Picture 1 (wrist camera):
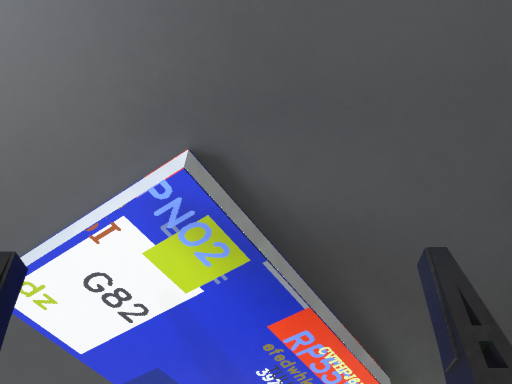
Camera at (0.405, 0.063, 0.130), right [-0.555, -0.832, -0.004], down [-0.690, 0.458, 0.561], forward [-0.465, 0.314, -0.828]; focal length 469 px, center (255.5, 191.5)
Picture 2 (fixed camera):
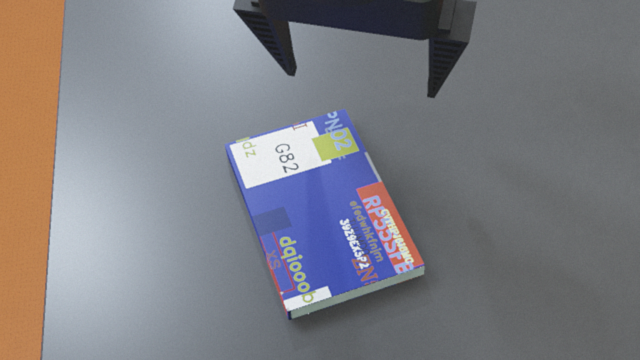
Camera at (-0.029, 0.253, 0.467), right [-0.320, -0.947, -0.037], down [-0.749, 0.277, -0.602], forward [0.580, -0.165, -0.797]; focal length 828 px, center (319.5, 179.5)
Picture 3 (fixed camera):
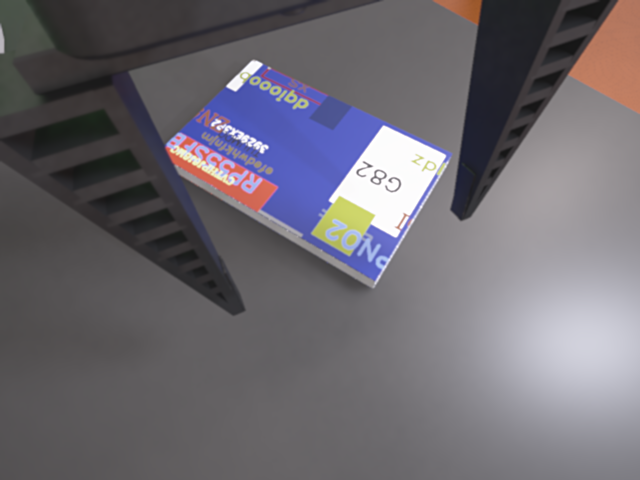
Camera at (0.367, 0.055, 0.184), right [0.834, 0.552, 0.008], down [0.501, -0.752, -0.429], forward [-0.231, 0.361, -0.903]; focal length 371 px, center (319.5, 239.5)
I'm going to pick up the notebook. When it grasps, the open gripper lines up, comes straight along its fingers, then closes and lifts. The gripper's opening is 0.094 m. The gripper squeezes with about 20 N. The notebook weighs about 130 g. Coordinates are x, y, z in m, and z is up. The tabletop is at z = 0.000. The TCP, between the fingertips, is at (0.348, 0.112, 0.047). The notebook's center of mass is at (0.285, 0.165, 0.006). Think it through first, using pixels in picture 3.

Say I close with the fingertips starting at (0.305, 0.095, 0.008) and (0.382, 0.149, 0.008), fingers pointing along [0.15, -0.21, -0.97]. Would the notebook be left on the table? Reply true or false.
Open fingertips: (258, 267) and (443, 264)
Their height above the table: 0.008 m
Way in: clear.
The fingers overlap it by 0.005 m from their tips.
They meet a corner or a slope.
That's too steep for friction to hold.
Answer: true
